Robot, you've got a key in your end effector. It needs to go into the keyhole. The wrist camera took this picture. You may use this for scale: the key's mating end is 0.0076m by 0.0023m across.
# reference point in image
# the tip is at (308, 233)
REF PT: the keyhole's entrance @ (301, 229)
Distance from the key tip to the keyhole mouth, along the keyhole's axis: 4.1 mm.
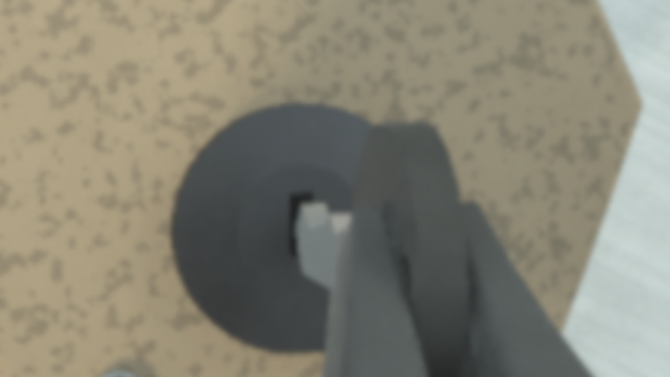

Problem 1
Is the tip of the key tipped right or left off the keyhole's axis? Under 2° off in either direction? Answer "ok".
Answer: ok
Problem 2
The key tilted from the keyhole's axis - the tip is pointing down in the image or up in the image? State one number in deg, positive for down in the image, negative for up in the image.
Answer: 0.0
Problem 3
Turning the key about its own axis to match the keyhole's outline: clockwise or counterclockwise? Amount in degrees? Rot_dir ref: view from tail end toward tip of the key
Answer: 0.1° clockwise
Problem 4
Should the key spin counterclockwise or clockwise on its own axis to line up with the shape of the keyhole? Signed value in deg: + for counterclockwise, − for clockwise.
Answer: -0.1
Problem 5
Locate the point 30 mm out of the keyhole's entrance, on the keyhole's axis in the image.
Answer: (369, 254)
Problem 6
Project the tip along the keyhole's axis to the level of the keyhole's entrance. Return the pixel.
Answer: (301, 230)
